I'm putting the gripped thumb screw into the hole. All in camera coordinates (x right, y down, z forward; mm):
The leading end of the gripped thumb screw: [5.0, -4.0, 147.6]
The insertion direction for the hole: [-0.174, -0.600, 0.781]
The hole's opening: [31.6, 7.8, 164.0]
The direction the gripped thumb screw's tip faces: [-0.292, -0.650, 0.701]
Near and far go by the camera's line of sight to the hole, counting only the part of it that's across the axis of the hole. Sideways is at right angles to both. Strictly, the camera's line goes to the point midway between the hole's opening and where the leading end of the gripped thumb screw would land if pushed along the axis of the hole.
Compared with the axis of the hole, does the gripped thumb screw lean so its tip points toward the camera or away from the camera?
Toward
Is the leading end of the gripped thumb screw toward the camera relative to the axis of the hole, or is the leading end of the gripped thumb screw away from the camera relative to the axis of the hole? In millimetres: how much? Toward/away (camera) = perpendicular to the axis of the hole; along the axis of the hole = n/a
Toward, 28 mm
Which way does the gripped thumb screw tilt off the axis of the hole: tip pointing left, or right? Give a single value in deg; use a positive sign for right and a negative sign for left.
-5
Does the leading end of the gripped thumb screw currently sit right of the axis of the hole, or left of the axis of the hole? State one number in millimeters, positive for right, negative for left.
-18
